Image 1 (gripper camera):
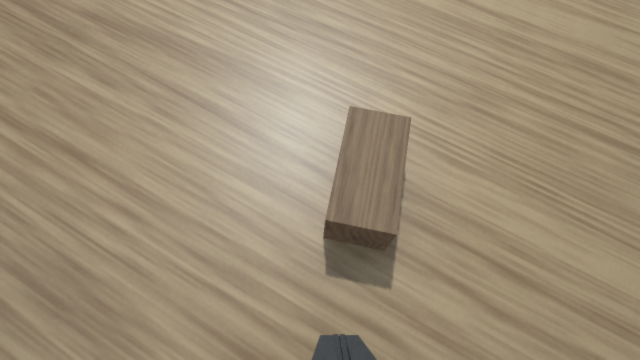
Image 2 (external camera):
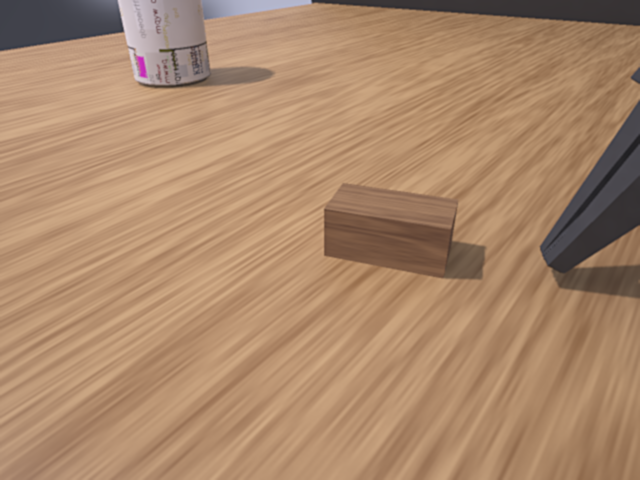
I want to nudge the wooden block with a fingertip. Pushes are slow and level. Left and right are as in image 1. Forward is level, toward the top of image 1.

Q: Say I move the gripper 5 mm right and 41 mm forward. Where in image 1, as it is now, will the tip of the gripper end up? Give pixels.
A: (348, 230)

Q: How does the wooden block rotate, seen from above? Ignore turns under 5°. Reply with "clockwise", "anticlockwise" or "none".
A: none
